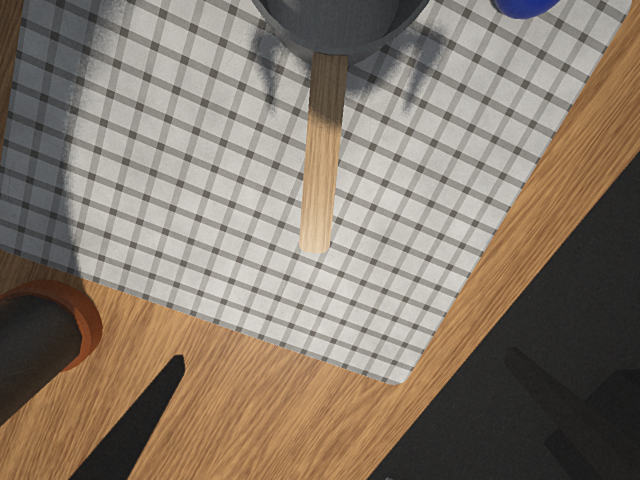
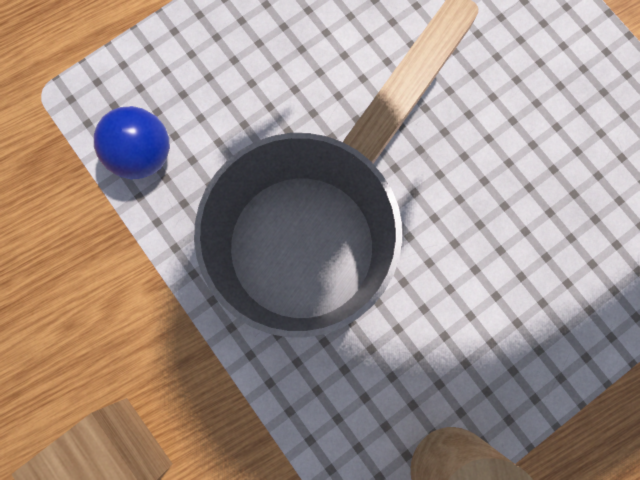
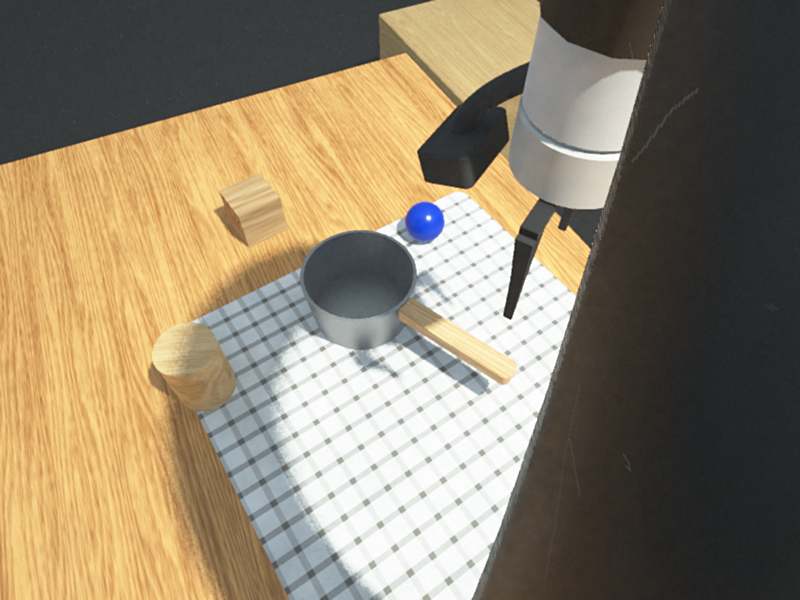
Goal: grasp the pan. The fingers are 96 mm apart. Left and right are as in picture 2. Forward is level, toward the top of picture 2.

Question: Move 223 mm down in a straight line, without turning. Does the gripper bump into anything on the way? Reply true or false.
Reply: true
